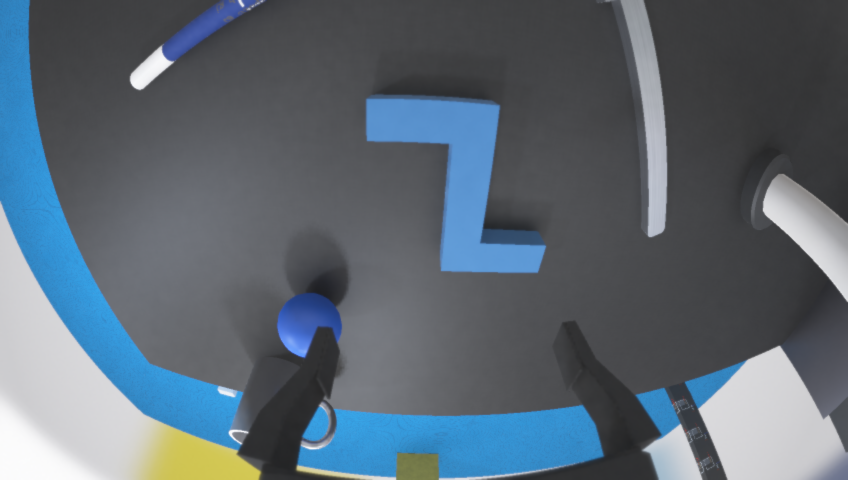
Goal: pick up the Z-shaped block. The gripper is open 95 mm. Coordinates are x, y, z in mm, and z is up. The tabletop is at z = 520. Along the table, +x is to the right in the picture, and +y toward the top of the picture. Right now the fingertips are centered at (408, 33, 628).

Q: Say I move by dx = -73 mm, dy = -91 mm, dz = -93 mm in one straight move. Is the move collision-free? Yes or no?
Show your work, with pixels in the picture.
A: Path of the gripper's tip: (449, 341) to (349, 319)
Height above the table: 108 mm to 15 mm
After 100 mm, a finger hits the ball at (300, 328).
Answer: No
